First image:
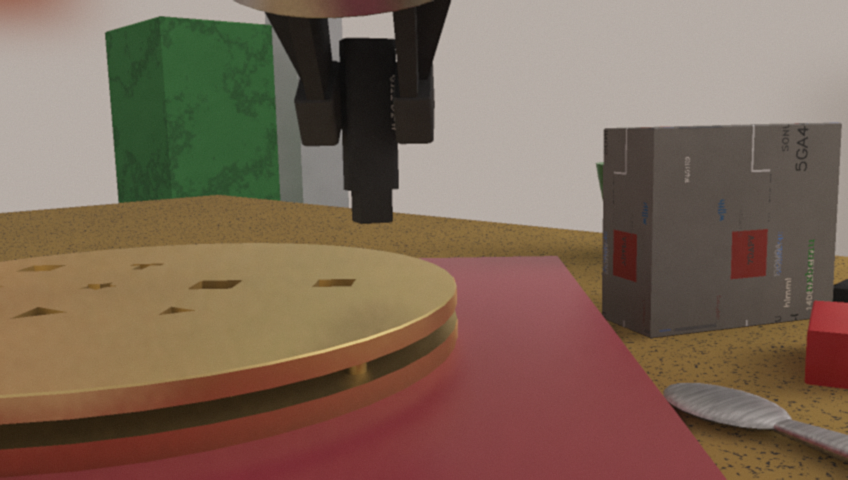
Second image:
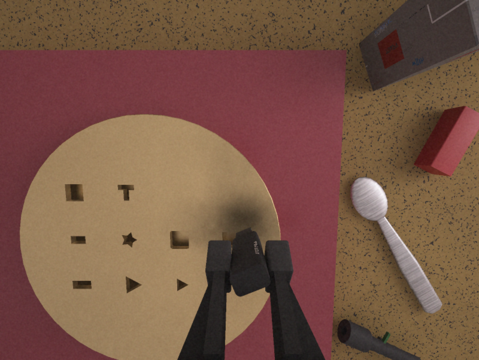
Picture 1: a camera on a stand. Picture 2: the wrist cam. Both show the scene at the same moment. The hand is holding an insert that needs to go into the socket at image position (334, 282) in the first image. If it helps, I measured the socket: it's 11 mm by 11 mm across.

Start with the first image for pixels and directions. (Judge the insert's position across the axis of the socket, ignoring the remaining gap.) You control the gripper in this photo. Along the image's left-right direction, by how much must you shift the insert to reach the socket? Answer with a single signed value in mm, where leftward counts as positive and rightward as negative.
+11.4 mm

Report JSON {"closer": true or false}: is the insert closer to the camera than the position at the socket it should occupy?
{"closer": false}

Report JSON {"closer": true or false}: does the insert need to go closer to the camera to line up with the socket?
{"closer": true}

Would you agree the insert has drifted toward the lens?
No
